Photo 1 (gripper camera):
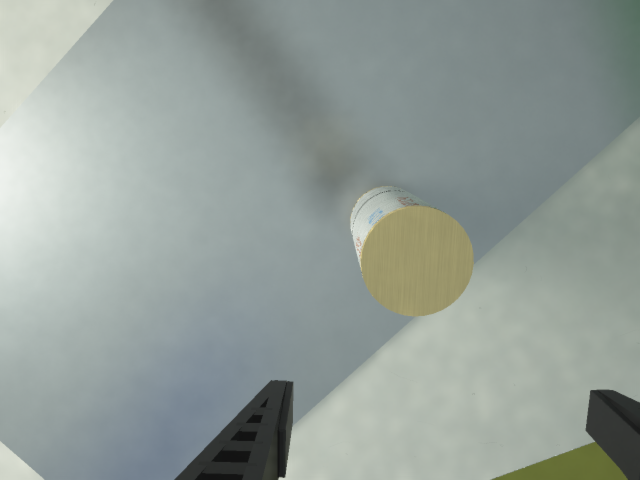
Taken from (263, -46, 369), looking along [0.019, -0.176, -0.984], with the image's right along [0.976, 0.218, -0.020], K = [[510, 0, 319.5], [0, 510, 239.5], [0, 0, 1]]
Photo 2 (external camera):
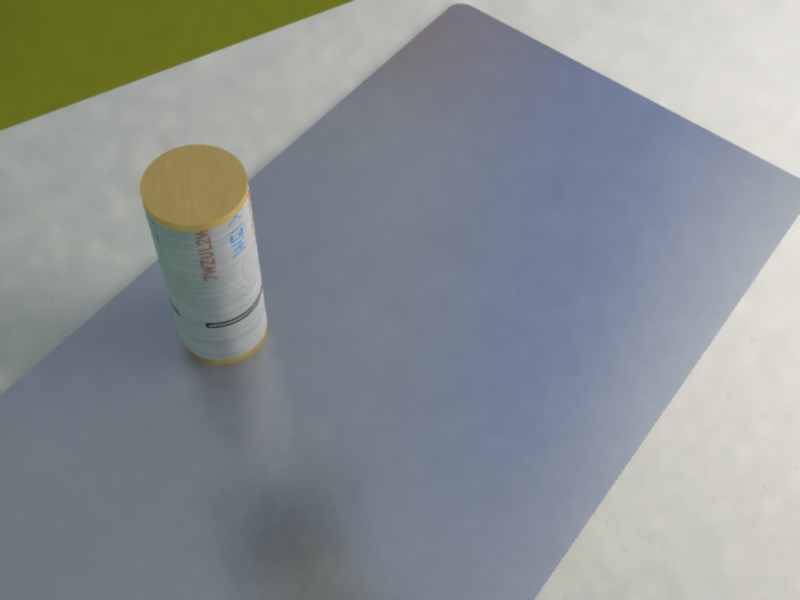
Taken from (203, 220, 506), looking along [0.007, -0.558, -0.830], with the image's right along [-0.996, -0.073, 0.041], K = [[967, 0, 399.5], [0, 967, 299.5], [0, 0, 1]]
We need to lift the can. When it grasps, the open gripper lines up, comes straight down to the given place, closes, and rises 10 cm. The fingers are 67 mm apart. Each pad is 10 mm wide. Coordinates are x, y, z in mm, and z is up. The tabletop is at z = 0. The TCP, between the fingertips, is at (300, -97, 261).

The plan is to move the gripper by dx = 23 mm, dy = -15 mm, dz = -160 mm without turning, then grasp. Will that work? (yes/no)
no
